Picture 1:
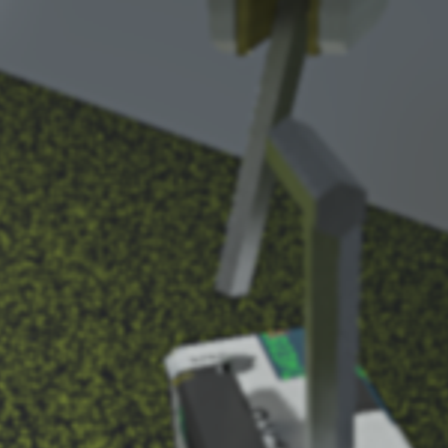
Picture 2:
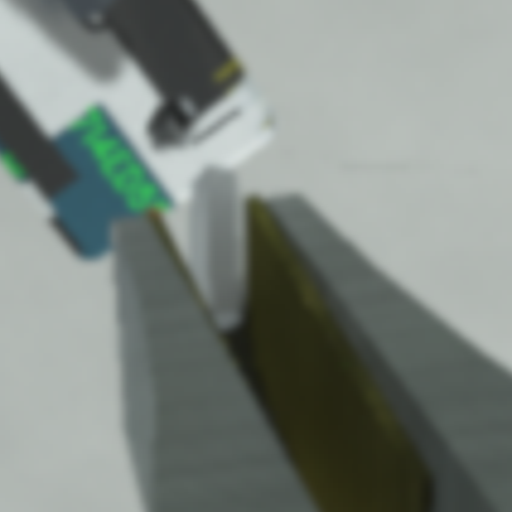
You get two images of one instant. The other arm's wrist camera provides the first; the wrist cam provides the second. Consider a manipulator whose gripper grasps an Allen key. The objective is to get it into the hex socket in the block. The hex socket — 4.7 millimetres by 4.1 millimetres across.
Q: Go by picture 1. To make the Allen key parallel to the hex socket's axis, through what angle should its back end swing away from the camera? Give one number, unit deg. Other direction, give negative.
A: 13

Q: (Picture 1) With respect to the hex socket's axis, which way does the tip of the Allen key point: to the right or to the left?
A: left

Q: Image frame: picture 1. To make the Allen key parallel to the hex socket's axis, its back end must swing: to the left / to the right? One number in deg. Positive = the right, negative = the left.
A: -13

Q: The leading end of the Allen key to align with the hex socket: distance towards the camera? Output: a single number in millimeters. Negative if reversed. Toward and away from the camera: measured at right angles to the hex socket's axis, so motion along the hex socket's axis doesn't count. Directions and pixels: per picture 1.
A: 3.1

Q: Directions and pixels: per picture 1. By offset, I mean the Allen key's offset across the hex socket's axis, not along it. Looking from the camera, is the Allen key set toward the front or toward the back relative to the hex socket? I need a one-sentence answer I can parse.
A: It is set toward the back.

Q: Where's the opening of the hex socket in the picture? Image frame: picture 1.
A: (237, 363)

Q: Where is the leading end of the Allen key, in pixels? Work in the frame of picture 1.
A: (231, 286)

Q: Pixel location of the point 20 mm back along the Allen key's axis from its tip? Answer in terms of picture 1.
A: (266, 138)

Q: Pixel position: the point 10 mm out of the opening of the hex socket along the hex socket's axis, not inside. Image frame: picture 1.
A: (234, 289)

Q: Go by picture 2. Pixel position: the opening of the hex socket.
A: (170, 125)

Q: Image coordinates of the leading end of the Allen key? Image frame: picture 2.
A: (216, 186)

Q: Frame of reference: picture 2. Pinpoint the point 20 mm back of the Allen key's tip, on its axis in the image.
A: (217, 256)

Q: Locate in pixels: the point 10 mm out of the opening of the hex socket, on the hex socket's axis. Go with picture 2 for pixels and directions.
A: (202, 163)

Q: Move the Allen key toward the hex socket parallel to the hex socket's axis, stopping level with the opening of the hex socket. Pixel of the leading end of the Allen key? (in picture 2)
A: (186, 151)

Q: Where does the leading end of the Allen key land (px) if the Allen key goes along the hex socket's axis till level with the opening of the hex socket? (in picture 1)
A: (234, 352)
